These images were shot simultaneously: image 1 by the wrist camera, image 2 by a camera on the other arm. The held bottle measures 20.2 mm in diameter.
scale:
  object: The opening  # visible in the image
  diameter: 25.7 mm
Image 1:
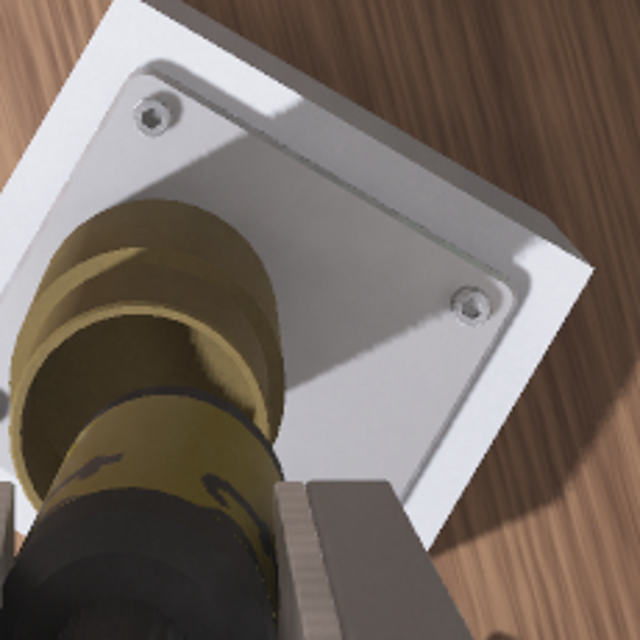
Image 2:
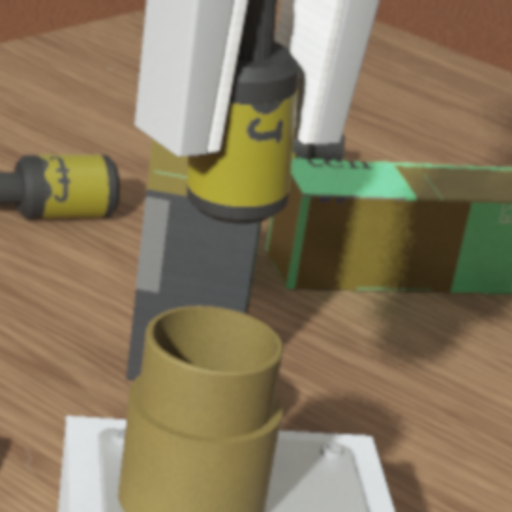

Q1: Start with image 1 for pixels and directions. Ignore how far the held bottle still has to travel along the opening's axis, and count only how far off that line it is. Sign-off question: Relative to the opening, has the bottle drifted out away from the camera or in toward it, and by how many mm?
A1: In toward the camera, 5 mm

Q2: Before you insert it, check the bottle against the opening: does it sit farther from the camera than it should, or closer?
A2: Closer

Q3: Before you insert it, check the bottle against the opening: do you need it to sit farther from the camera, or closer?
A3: Farther

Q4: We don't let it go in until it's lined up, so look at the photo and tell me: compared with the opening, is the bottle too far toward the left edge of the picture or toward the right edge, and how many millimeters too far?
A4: Toward the right edge, 4 mm

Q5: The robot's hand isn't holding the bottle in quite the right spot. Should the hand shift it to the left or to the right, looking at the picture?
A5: It should shift it to the left.

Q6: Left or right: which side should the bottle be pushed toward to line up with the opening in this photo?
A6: left

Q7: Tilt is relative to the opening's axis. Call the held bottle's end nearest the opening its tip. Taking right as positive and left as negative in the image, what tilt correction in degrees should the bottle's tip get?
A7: -5°

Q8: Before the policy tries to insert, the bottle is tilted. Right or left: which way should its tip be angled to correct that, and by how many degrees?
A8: Left, 5 degrees
